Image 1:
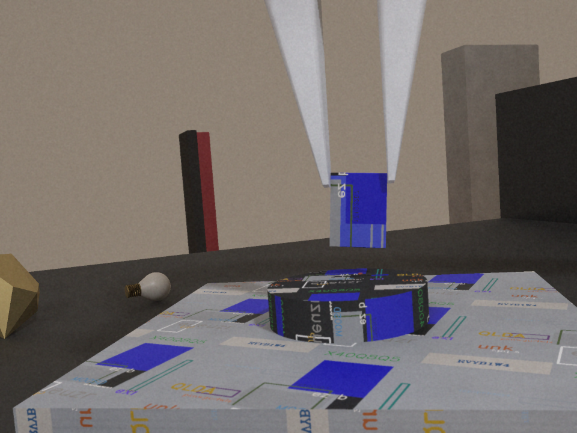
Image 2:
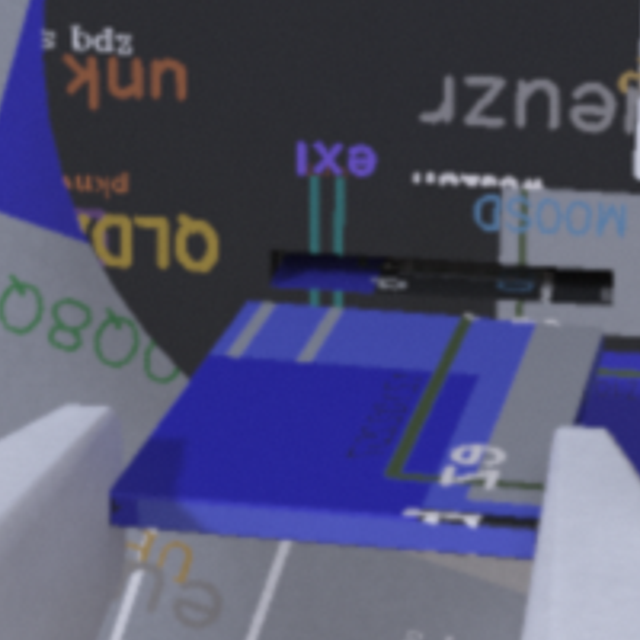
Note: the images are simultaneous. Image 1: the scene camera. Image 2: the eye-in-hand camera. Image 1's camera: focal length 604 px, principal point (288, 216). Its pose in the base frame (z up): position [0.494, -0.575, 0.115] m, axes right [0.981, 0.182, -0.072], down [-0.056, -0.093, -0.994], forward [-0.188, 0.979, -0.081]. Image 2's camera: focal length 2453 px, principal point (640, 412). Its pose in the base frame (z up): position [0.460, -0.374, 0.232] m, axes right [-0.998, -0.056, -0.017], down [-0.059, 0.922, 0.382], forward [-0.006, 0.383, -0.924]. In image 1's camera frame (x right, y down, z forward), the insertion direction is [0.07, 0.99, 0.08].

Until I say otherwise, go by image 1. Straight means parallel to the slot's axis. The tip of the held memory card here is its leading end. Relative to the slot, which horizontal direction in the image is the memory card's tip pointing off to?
Left
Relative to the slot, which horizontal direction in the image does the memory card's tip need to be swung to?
Right
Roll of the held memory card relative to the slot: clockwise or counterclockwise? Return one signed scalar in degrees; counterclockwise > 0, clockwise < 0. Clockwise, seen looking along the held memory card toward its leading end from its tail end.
+0.9
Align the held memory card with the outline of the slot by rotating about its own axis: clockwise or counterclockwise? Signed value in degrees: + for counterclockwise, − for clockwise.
-0.9
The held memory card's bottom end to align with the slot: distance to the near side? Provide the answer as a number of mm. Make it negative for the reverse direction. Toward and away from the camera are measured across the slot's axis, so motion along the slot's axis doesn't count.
-0.9
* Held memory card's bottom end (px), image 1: (357, 247)
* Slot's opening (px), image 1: (359, 275)
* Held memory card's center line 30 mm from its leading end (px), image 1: (358, 177)
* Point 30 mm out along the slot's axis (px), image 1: (355, 207)
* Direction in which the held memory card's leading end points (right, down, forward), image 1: [-0.01, 1.00, 0.10]
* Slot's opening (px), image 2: (441, 278)
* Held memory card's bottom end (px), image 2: (425, 328)
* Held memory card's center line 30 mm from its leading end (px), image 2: (329, 512)
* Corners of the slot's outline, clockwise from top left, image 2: (269, 249), (614, 269), (612, 306), (269, 286)
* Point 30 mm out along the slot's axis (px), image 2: (396, 442)
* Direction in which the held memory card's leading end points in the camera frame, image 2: [0.10, -0.37, 0.92]
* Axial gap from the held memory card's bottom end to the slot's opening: 12.8 mm
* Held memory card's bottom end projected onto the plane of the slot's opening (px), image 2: (442, 265)
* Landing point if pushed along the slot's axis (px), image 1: (359, 276)
